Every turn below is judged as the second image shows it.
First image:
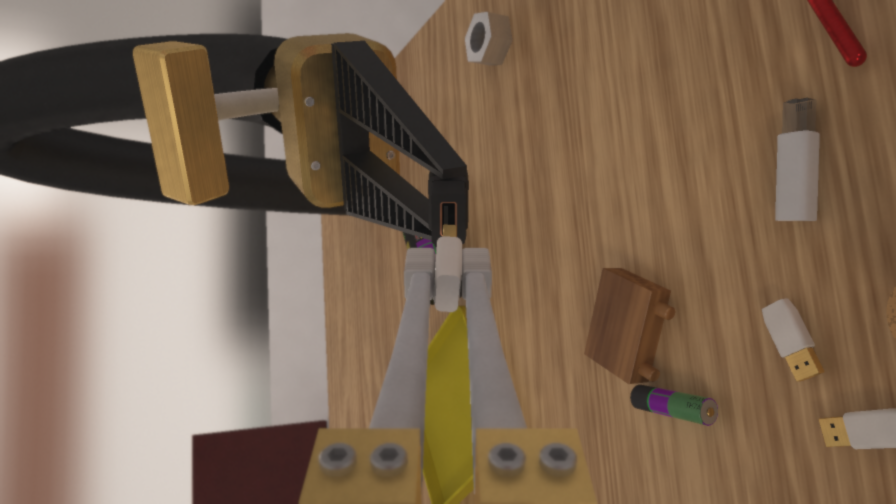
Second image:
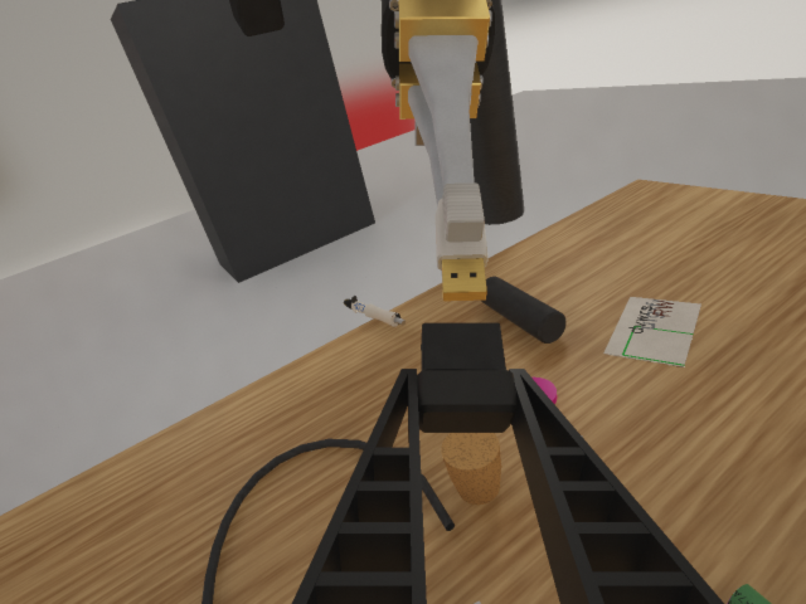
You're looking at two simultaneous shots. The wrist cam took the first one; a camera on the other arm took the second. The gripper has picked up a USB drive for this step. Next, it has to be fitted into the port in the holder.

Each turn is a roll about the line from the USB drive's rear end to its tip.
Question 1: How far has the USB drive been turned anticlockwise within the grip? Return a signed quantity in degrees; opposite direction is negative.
4
